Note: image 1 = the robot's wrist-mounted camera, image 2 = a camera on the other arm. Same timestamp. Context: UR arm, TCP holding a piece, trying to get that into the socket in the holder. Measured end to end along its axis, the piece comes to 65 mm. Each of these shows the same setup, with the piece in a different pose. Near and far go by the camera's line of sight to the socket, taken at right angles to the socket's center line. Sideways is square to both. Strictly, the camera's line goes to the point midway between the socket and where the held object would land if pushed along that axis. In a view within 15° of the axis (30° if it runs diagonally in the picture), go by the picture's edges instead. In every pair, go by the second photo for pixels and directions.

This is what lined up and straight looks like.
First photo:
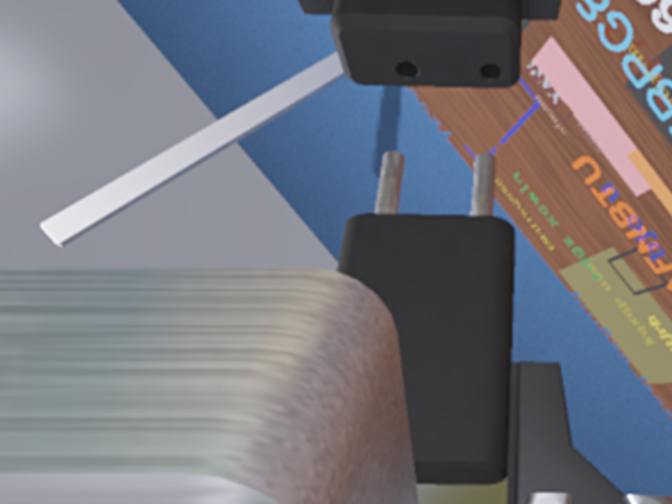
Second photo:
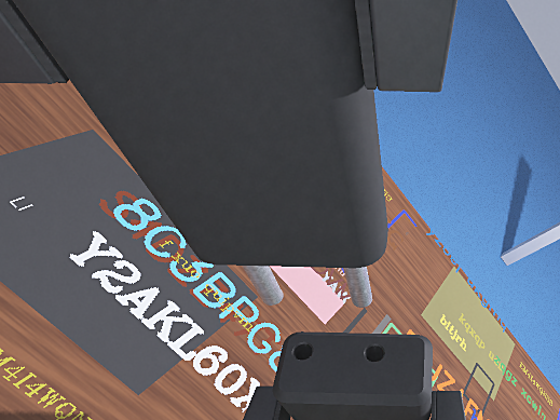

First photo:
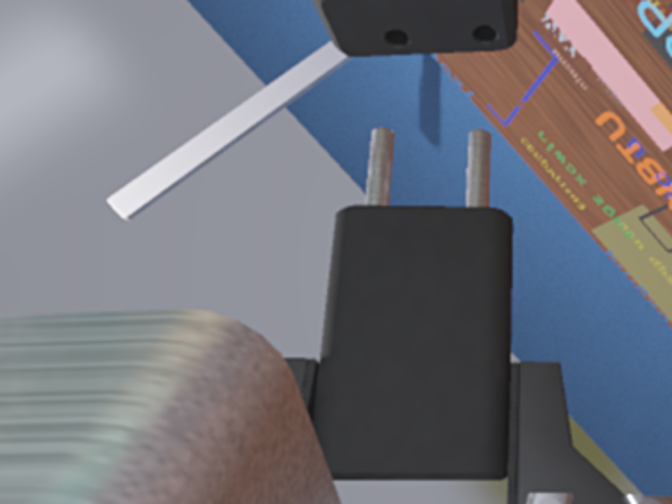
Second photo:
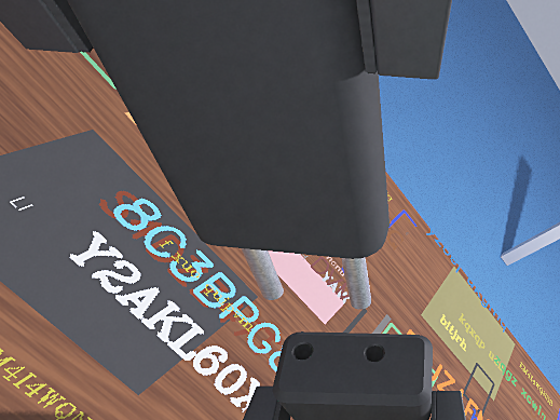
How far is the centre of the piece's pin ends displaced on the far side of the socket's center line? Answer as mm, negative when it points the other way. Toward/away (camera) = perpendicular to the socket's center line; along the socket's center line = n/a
-0.2
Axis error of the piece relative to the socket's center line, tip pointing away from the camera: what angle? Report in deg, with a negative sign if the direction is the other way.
-6
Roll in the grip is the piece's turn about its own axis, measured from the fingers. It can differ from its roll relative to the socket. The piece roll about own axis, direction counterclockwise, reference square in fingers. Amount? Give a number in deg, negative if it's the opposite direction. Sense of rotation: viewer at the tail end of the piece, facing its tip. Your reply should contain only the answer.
-1
